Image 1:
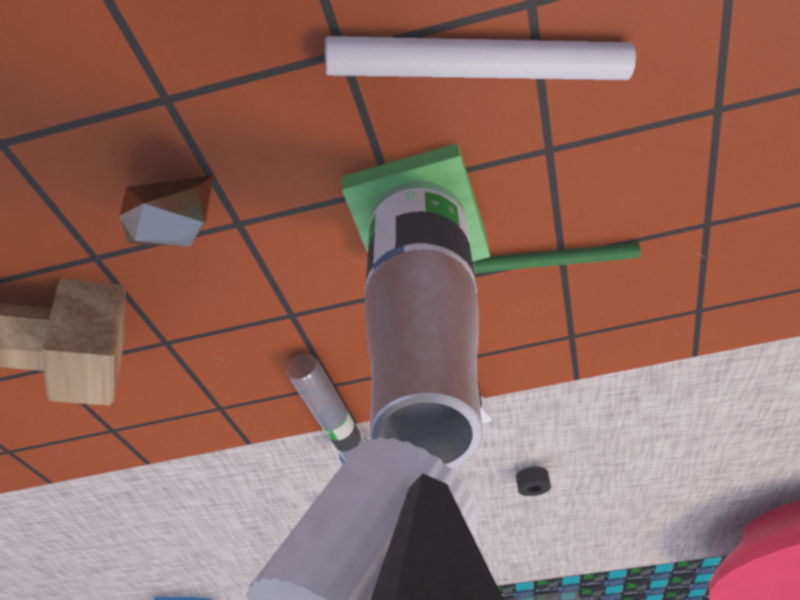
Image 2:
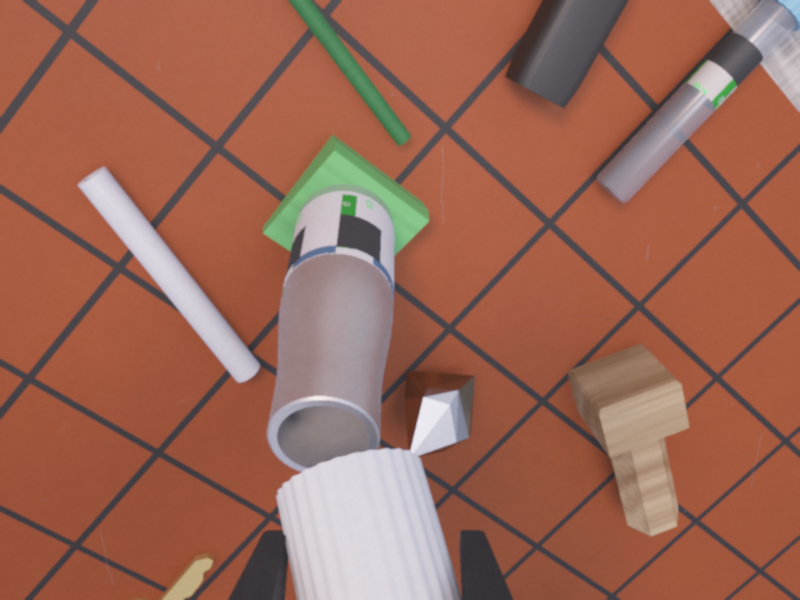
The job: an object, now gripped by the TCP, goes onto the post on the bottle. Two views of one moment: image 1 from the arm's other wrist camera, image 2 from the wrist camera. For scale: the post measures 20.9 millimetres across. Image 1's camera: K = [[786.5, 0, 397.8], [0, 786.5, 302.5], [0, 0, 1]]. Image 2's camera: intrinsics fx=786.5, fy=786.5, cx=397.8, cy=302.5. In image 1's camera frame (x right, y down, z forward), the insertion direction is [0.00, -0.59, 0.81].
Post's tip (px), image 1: (426, 436)
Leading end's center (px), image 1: (411, 493)
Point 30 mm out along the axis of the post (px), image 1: (432, 578)
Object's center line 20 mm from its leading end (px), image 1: (354, 581)
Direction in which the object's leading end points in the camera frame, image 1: [0.47, -0.53, 0.70]
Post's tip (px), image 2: (323, 439)
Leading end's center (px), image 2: (349, 479)
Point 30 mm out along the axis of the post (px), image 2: (308, 581)
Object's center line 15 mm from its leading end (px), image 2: (370, 564)
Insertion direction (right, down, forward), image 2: [0.00, -0.59, 0.81]
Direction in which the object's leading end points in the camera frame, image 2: [-0.26, -0.84, 0.48]
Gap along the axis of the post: 9.6 mm
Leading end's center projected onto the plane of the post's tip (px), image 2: (352, 439)
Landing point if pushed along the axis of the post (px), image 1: (411, 453)

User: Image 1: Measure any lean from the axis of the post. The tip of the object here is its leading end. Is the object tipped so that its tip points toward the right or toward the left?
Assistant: Its tip points toward the right.

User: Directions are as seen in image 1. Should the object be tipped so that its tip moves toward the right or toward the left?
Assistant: Its tip should move toward the left.

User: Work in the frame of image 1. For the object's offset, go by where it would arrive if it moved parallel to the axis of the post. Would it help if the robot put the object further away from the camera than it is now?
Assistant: No

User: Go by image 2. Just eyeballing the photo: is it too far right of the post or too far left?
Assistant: It's too far right.
